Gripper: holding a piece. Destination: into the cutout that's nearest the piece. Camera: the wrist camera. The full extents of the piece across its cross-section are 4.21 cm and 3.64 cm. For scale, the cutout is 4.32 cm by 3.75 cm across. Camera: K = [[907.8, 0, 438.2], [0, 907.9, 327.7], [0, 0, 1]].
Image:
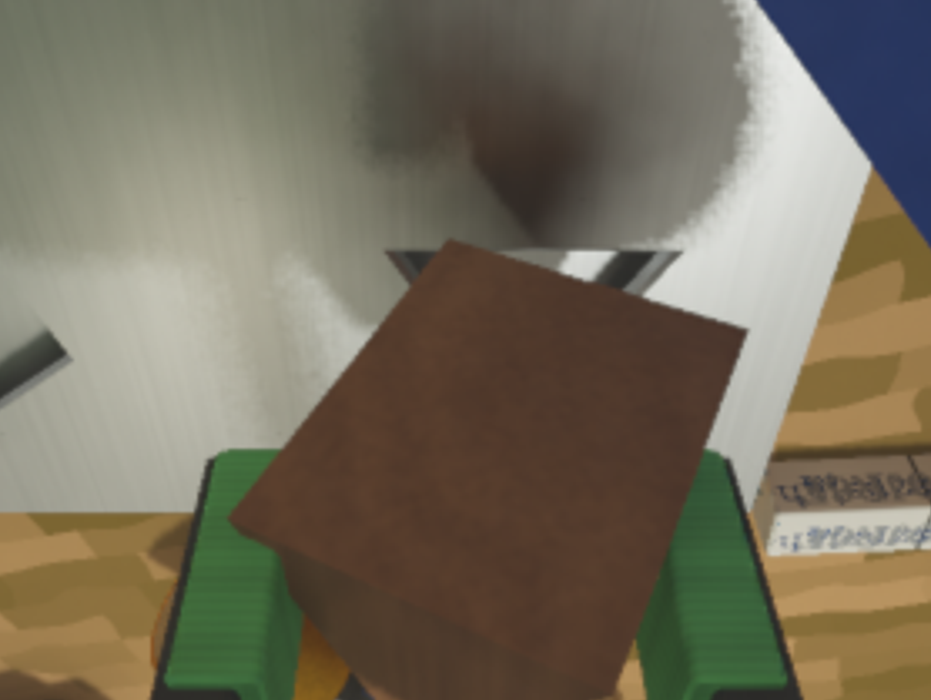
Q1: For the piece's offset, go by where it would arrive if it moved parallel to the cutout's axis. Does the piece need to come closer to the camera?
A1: No.

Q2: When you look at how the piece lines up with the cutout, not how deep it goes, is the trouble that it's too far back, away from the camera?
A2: No

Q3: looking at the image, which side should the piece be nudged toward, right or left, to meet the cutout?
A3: left

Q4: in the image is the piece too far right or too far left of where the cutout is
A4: too far right

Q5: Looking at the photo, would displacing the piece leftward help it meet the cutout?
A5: Yes

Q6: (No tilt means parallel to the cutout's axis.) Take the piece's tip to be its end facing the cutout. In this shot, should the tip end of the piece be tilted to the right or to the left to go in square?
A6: It should be tilted to the left.

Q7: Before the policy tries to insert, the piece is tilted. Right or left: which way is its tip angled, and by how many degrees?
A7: Right, 27 degrees
